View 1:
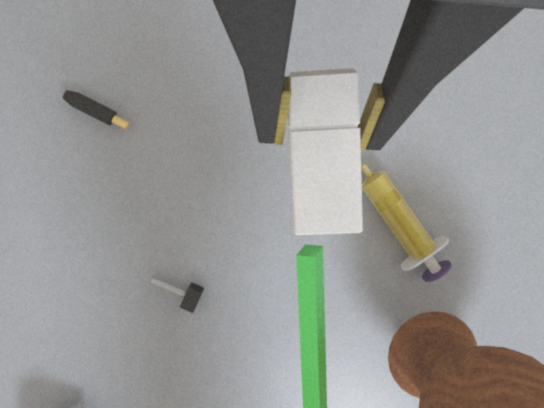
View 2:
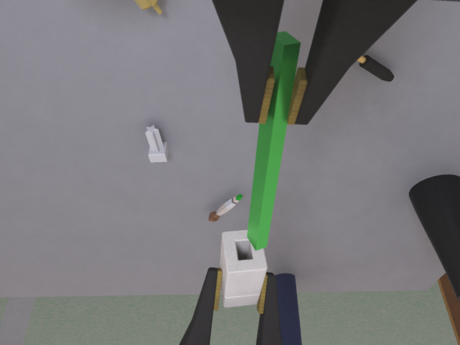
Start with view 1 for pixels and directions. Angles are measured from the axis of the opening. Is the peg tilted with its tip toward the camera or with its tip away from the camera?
It's tilted 8° with its tip toward the camera.
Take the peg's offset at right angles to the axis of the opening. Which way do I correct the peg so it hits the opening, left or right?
right
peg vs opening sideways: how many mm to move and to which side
4.6 mm, right
